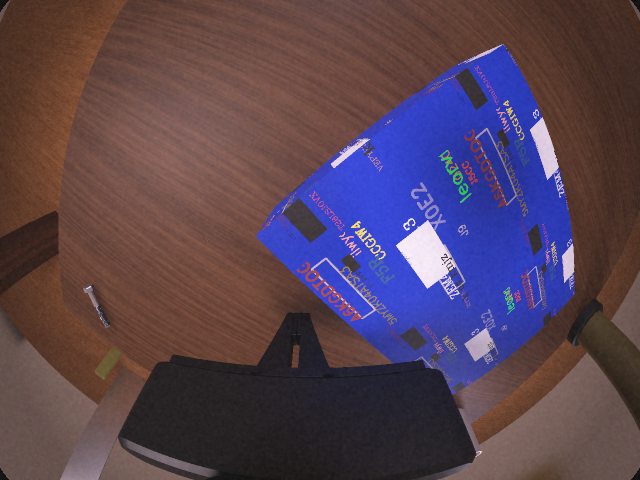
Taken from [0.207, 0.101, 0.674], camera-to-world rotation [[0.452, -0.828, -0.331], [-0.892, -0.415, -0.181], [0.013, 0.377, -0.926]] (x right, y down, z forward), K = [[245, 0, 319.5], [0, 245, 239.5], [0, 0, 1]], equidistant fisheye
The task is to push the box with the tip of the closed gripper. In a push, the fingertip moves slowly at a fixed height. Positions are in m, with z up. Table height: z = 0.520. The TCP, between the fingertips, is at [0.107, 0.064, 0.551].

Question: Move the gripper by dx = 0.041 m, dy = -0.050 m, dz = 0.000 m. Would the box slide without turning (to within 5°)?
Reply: Yes.

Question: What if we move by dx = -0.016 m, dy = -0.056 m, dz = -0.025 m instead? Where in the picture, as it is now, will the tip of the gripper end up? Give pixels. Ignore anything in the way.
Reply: [353, 333]

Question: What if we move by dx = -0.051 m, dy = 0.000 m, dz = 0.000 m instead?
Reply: [272, 360]

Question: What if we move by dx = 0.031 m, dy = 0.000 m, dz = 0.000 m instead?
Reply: [320, 282]
